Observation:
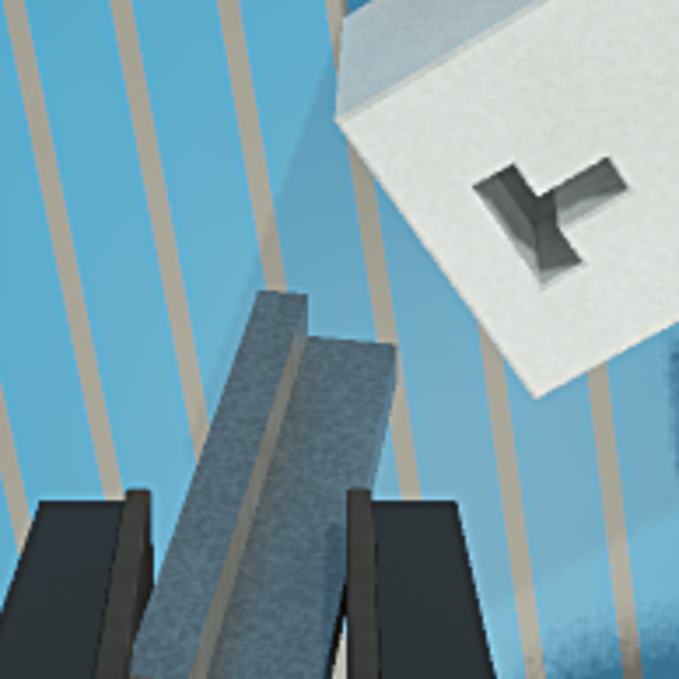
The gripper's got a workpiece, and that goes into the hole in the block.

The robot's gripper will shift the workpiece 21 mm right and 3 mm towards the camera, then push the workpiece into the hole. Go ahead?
Not yet. Tilt the workpiece's tail end 8° right and 4° towards the camera, pivoting on its tip. Turn it 34° counterclockwise, as seen from its tail end. Then make that move, and guide it straight in.
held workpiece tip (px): (328, 355)
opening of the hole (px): (562, 206)
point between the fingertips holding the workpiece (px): (250, 558)
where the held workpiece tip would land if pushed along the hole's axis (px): (336, 242)
